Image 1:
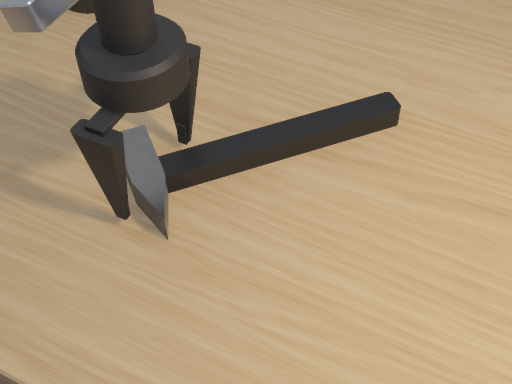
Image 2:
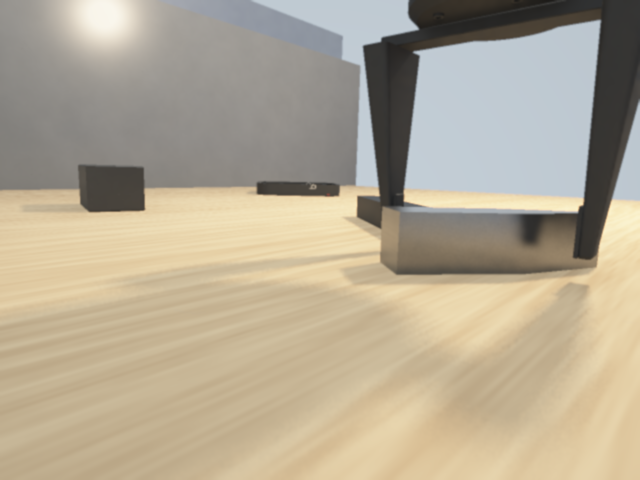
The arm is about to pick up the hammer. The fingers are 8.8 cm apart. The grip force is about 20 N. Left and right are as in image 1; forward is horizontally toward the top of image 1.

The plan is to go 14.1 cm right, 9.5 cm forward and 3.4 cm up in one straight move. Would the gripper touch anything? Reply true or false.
true
